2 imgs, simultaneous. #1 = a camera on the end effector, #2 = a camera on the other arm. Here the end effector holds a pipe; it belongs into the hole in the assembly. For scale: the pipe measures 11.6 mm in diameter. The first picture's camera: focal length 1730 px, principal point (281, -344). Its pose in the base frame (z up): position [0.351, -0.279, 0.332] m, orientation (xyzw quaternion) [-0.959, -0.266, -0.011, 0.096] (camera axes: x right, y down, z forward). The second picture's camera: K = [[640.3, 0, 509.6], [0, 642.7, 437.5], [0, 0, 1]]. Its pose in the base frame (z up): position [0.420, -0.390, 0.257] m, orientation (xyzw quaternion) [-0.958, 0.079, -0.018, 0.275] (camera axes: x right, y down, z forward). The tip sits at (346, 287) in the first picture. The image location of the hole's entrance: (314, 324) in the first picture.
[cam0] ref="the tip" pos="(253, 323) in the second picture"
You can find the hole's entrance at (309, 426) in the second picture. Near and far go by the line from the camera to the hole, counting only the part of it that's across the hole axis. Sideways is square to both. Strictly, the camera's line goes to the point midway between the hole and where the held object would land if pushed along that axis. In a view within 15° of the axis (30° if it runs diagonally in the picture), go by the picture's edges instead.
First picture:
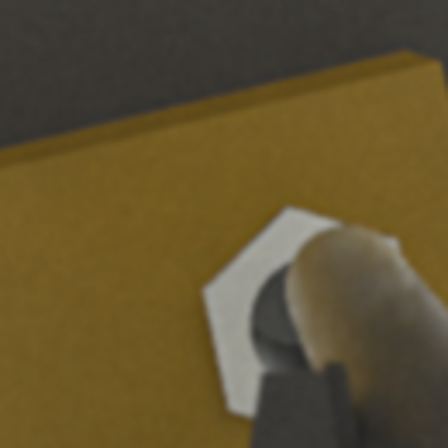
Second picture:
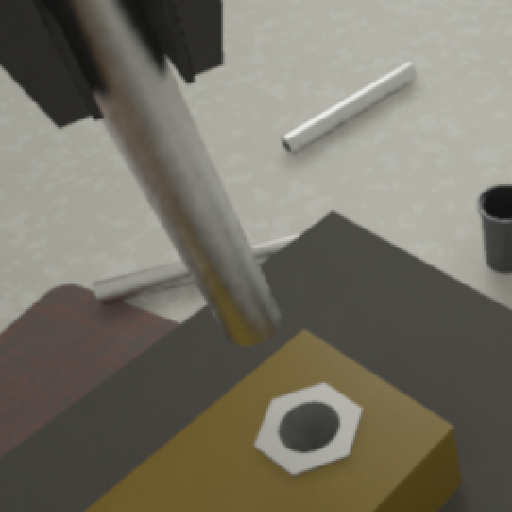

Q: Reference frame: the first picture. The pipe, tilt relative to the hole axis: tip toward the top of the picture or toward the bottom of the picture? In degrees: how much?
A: 0°
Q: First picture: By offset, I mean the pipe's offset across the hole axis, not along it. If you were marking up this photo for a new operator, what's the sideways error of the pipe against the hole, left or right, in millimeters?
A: Right, 1 mm
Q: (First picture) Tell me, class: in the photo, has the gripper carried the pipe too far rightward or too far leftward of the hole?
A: It has carried it too far rightward.
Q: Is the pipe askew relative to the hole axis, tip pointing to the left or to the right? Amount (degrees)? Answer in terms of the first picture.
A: 0°
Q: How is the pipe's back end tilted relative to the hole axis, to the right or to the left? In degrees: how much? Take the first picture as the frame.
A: 0°
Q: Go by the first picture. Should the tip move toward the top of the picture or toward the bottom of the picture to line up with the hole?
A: Down
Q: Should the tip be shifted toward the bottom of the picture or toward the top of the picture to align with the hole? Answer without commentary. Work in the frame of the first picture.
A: Down
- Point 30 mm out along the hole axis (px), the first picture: (343, 389)
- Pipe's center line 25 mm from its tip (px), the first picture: (379, 343)
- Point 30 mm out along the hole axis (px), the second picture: (266, 341)
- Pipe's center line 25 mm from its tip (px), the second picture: (201, 222)
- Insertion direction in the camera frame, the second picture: [0.01, 0.53, 0.85]
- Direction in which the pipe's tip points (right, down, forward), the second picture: [0.01, 0.53, 0.85]
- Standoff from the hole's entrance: 27 mm
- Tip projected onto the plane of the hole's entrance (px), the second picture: (293, 402)
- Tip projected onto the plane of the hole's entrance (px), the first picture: (319, 243)
